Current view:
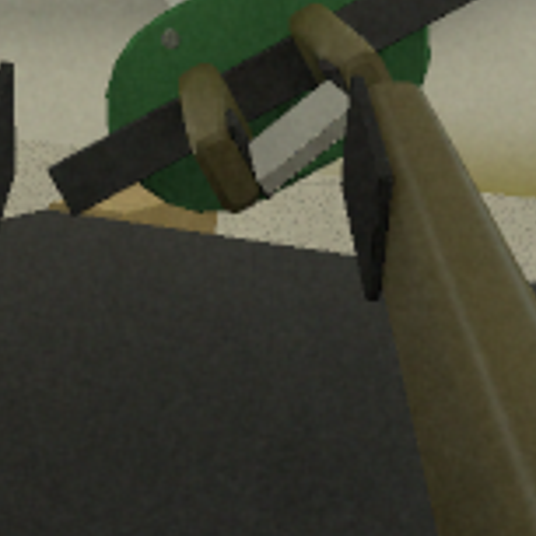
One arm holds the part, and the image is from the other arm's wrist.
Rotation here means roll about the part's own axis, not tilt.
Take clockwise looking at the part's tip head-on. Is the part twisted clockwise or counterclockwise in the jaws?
Counterclockwise
